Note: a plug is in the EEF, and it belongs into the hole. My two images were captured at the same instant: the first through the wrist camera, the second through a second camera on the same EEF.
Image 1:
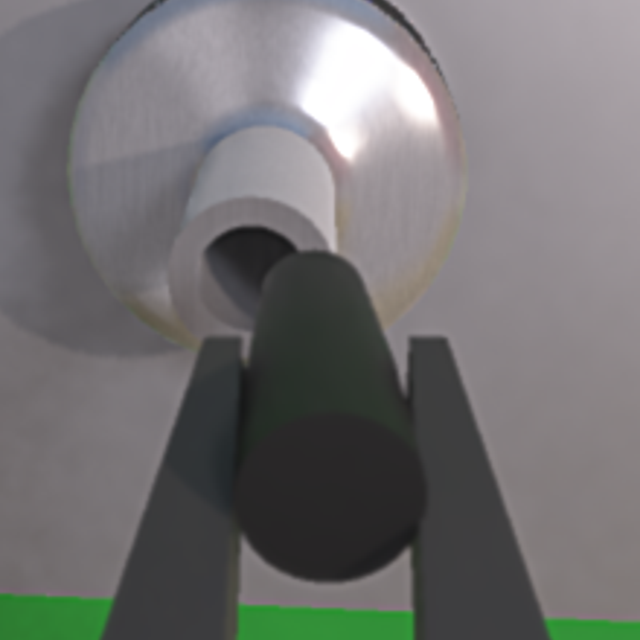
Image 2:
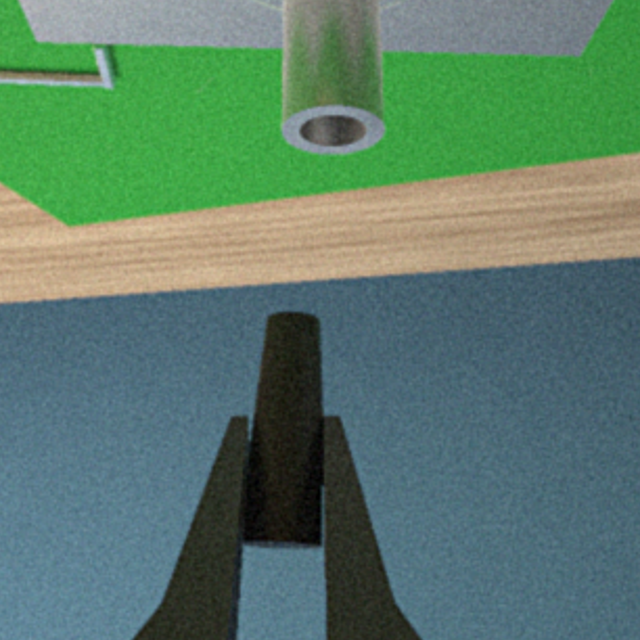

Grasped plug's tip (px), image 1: (313, 300)
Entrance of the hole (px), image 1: (252, 279)
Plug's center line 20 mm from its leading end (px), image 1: (322, 397)
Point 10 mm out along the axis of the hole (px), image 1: (247, 308)
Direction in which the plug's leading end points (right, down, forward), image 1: [-0.04, -0.39, 0.92]
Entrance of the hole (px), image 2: (333, 131)
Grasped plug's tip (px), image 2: (293, 319)
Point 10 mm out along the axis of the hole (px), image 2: (333, 182)
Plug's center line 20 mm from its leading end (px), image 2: (287, 440)
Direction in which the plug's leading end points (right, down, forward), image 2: [0.04, -0.89, 0.46]
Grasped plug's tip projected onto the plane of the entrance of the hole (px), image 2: (295, 152)
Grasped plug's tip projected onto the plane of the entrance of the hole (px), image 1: (316, 205)
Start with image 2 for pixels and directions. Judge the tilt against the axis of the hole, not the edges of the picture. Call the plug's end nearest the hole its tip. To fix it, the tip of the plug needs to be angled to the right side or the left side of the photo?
It needs to be angled to the left side.
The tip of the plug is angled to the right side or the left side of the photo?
It is angled to the right side.
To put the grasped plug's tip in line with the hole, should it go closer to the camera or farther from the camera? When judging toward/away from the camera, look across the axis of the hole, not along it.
Closer
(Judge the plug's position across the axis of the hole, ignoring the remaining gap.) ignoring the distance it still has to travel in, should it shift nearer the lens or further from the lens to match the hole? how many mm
nearer the lens, 8.2 mm
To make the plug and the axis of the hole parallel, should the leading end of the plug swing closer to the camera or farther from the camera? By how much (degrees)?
3° closer
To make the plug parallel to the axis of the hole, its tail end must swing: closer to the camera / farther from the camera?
Farther
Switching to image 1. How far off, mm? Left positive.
-6.1 mm
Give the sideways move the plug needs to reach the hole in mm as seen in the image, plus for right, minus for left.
-6.1 mm
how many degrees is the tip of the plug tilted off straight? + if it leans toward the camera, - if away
+2°
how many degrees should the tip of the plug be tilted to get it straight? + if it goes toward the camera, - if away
-2°
